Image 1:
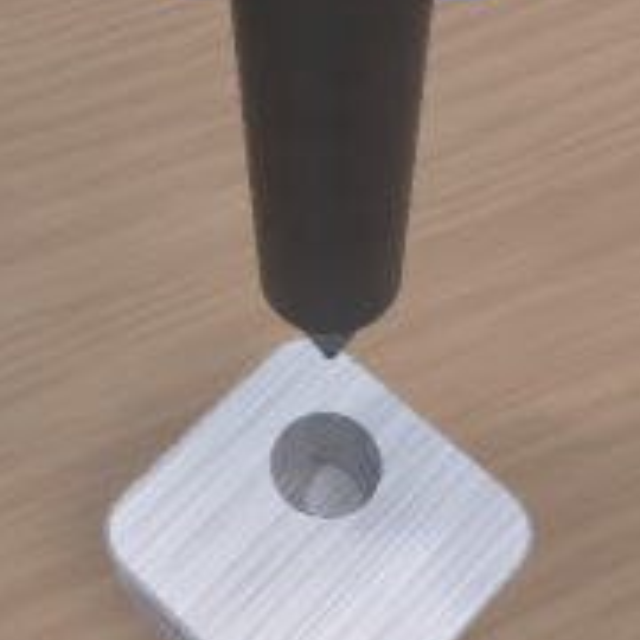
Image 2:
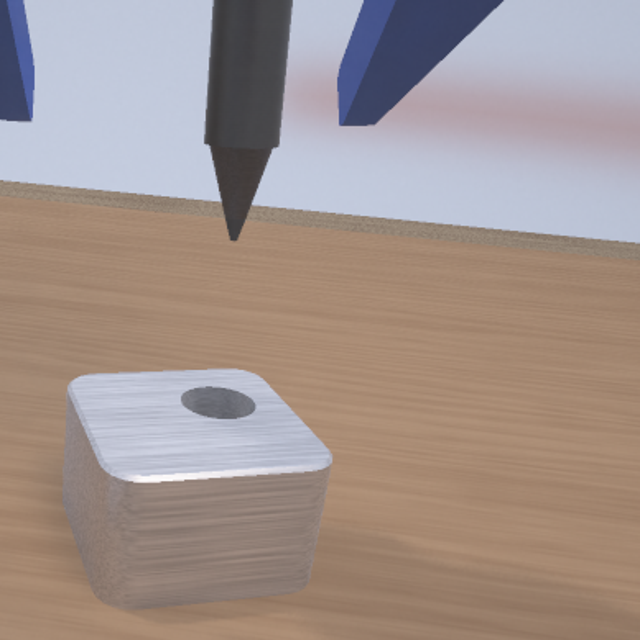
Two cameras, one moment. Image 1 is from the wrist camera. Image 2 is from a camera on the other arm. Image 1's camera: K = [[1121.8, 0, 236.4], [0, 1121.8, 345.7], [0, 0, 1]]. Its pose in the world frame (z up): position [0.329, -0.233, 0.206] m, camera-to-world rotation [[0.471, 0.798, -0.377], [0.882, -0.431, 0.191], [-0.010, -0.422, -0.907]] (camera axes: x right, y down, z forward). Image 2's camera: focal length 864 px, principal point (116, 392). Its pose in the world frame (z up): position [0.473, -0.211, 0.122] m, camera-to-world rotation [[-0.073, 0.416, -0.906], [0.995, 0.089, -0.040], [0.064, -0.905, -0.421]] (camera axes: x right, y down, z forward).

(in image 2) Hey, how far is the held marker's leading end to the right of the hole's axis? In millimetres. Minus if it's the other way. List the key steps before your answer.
Leading end at (233, 240), hole at (218, 402)
Gap along the axis ≈ 39.5 mm
Pushed straight in, it lands at (214, 398)
Its miss has a component of 4.5 px to the left
Scale that way ≈ 4.15 px/mm
Offset = 4.5 / 4.15 = 1.1 mm
Final answer: -1.1
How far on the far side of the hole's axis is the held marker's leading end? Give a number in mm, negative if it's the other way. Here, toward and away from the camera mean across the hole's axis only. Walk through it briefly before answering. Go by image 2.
Image 2: leading end at (233, 240), hole at (218, 402)
Image 1: leading end at (330, 354), hole at (325, 464)
Let g be the gap along the axis, d the offset away from image 2's camera, and s the offset to the right in image 2
s ≈ -1.1 mm
In image 2 it looks 36.7 mm out along the axis: 0.91 g + 0.42 d = 36.7
In image 1 it looks 14.1 mm out along the axis: 0.33 g + 0.77 d + 0.55 s = 14.1
Solving: g = 39.3 mm, d = 2.3 mm
Final answer: 2.3
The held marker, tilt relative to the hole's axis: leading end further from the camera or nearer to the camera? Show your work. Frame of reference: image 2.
If it were straight, the held marker would be seen about 76° from end-on
It's seen about 79° from end-on
Its tail end leans 79 - 76 = 3° further from the camera, so its leading end points nearer to the camera
Final answer: Nearer
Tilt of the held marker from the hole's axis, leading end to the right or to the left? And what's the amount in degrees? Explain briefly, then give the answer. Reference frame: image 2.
Leading end at (233, 240)
30 mm back along its center line: (244, 100)
If it were straight, that would be at (250, 101)
The difference has a component of 6.2 px to the left
At about 4.77 px/mm, that's 6.2 / 4.77 = 1.3 mm
Its tail end leans asin(1.3 / 30) = 2° that way, so its leading end points to the right
Final answer: Right, 2°
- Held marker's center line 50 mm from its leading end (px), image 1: (331, 107)
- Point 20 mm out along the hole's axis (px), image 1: (334, 419)
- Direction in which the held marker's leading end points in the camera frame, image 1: [0.07, 0.45, 0.89]
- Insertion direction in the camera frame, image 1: [0.01, 0.42, 0.91]
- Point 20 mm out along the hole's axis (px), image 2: (227, 325)
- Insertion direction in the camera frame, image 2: [-0.06, 0.90, 0.42]
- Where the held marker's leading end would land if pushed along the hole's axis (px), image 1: (314, 455)
